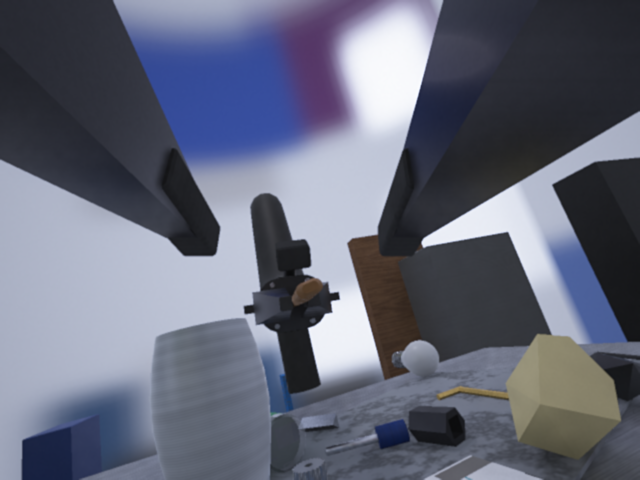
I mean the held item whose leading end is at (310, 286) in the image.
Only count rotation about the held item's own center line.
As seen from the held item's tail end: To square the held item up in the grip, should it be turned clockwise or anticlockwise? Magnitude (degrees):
16° anticlockwise
